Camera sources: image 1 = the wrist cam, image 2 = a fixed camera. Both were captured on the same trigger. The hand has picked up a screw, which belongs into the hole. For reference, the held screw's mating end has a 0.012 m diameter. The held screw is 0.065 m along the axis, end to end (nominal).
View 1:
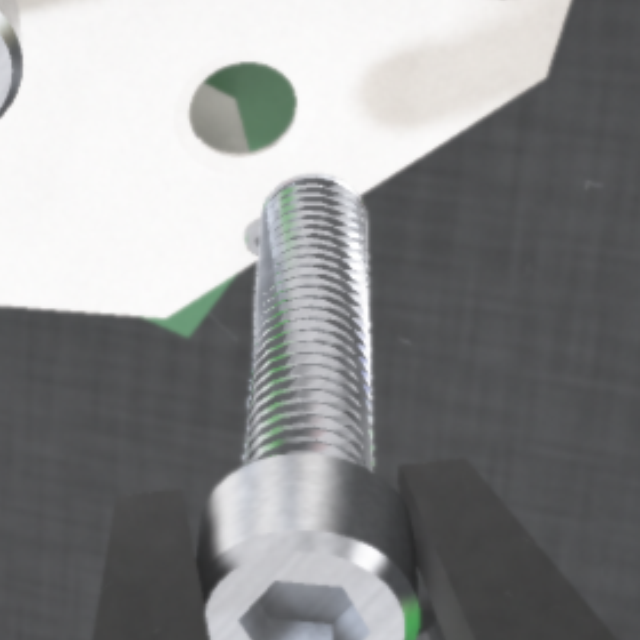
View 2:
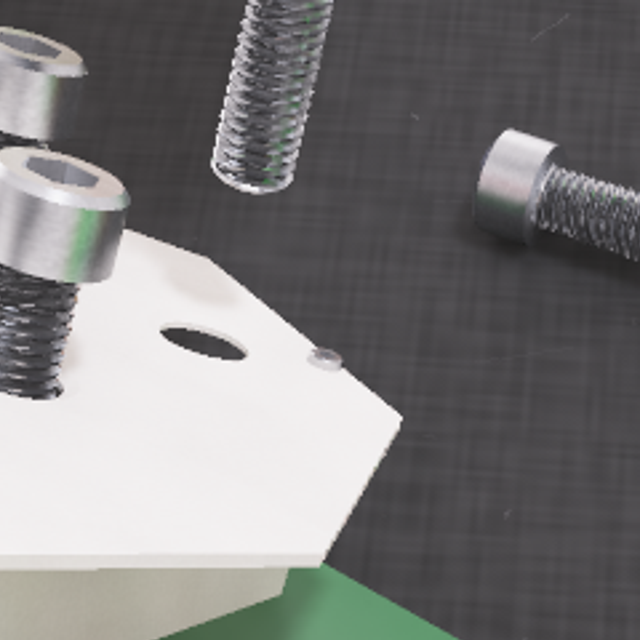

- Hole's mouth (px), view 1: [244, 114]
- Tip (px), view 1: [313, 215]
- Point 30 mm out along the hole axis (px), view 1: [282, 251]
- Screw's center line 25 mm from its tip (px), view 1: [310, 343]
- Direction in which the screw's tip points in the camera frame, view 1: [0.13, -0.54, 0.83]
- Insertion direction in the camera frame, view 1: [-0.05, -0.57, 0.82]
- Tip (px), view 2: [250, 175]
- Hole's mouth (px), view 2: [205, 335]
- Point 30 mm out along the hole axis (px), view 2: [260, 137]
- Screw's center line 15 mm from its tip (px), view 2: [272, 77]
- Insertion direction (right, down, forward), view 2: [-0.30, 0.83, 0.47]
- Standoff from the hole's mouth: 23 mm
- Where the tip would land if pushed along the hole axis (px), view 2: [208, 325]
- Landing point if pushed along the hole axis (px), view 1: [281, 112]

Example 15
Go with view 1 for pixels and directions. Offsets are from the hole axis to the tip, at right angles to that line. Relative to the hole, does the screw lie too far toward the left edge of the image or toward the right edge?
It lies too far toward the right edge.

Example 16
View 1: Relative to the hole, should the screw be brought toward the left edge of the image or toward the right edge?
It should be brought toward the left edge.

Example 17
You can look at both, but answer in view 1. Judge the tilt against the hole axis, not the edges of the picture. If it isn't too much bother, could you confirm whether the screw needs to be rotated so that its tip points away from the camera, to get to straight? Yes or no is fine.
No

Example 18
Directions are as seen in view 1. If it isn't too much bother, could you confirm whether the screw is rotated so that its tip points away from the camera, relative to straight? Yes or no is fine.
Yes

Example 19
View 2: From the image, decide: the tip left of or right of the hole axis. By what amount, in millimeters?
0 mm
